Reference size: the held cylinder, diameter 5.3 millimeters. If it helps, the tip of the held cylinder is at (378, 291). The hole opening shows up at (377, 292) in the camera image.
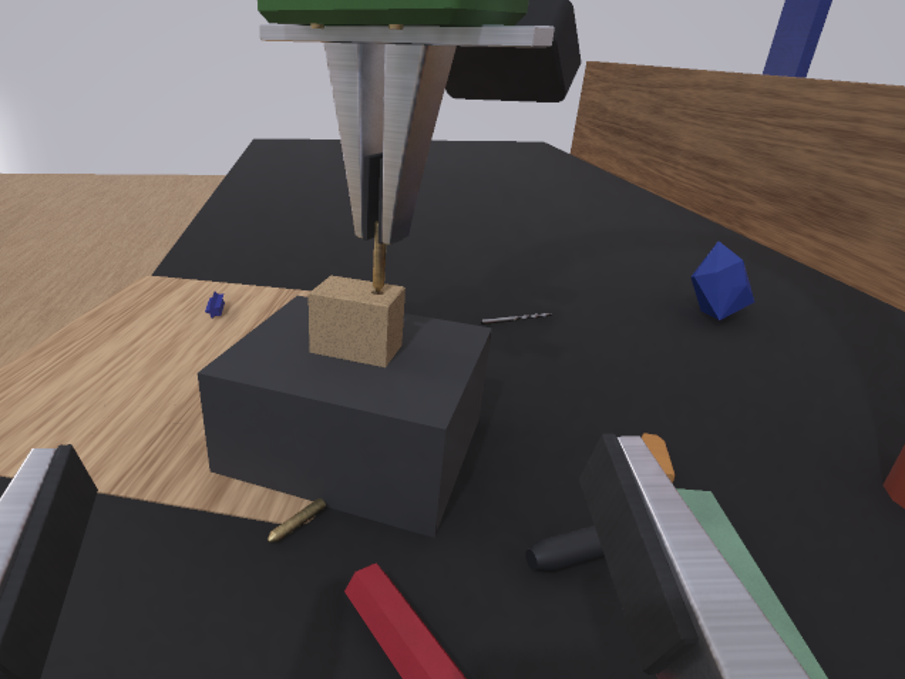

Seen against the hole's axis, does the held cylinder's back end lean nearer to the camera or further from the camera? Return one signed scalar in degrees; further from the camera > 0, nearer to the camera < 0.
2

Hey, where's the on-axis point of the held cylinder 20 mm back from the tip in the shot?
(380, 248)

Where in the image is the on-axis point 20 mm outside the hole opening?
(379, 248)

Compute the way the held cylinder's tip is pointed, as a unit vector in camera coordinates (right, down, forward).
[-0.03, 0.89, 0.46]

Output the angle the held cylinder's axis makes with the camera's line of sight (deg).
70 degrees

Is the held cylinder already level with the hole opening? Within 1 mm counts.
yes

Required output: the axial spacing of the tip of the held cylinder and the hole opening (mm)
0 mm

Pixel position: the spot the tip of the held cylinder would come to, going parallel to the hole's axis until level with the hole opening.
(378, 292)

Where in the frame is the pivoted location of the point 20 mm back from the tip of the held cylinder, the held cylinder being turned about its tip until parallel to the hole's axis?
(379, 248)
